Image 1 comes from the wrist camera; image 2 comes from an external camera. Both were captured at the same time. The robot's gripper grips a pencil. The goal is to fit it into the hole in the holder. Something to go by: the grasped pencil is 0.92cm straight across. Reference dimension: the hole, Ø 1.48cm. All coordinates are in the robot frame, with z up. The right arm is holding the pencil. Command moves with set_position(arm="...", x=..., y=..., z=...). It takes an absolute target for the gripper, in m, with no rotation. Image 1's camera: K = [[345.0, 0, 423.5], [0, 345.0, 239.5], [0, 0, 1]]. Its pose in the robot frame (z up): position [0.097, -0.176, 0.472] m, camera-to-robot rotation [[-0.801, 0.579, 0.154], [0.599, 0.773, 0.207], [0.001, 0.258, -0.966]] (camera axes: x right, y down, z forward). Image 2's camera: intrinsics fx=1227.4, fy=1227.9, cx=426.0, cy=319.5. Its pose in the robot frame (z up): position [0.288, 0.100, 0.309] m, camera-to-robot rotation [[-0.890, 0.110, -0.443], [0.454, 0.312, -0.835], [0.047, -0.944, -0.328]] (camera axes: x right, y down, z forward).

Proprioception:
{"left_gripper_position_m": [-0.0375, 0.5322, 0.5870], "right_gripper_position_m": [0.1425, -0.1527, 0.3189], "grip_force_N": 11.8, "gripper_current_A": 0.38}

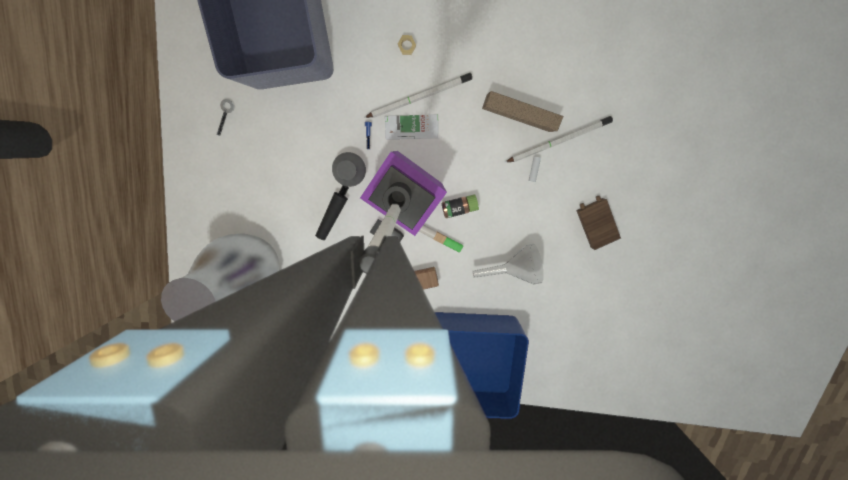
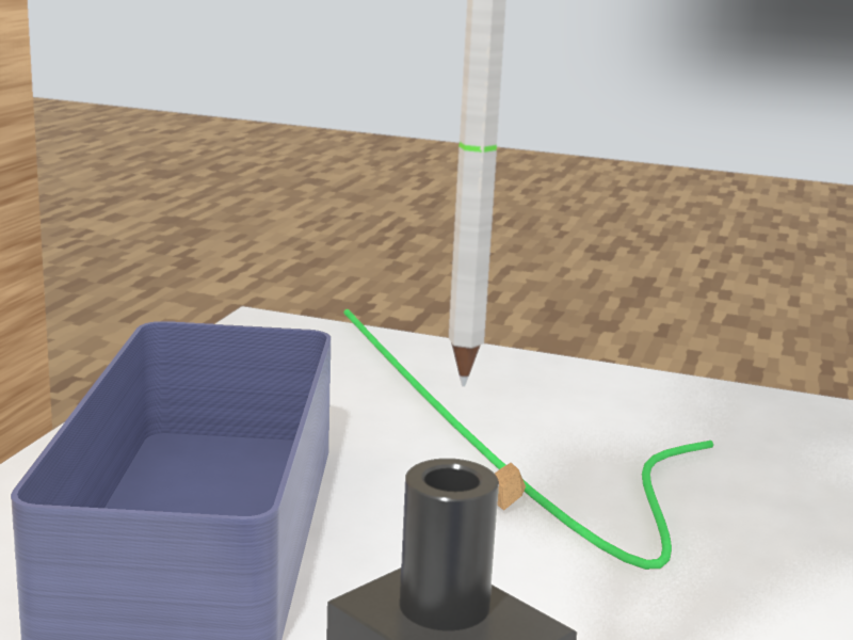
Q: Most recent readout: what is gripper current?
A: 0.38 A

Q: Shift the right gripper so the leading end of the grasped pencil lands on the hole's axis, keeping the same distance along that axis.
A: set_position(arm="right", x=0.1429, y=-0.1551, z=0.3189)
